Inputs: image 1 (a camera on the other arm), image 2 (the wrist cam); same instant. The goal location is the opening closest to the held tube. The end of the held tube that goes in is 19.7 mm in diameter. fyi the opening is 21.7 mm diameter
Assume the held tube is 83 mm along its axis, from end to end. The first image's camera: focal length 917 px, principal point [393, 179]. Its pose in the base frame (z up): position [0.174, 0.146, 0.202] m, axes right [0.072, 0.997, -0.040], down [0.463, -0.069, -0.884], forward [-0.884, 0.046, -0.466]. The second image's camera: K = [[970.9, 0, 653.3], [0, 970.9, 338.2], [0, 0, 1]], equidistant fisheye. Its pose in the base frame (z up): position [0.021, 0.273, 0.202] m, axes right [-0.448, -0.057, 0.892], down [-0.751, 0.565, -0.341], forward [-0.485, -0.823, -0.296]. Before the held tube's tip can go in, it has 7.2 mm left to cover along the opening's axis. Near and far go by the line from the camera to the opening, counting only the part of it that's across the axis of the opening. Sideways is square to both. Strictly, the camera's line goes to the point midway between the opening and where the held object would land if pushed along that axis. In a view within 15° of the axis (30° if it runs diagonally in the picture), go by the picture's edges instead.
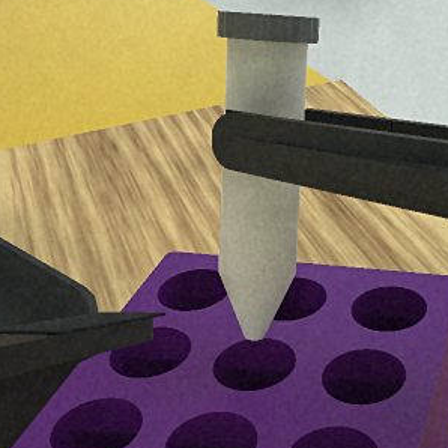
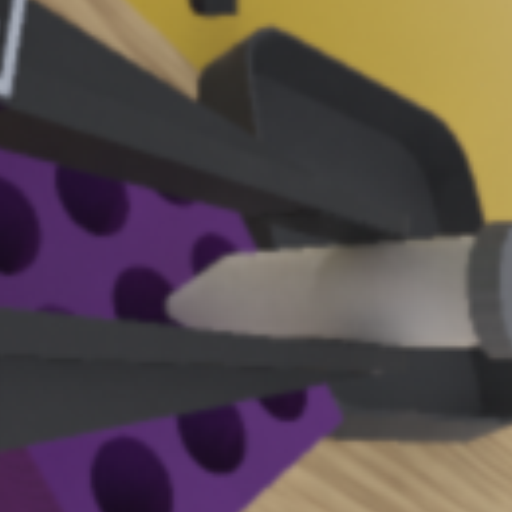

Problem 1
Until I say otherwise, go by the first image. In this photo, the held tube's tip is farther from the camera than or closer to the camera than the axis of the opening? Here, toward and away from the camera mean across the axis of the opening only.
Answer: farther
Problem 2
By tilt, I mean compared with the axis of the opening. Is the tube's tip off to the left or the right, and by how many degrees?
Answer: The left, 10°
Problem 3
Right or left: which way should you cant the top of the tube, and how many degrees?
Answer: Left, 10 degrees
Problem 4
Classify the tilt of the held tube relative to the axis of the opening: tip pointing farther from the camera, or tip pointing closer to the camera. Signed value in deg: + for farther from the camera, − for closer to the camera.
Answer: -16
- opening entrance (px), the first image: [254, 363]
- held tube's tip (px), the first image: [254, 337]
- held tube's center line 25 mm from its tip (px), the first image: [258, 243]
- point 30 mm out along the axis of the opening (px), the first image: [241, 267]
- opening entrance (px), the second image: [150, 310]
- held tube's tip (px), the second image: [173, 306]
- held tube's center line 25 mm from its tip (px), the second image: [263, 301]
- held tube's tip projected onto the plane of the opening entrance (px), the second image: [153, 318]
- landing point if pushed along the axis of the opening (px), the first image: [257, 359]
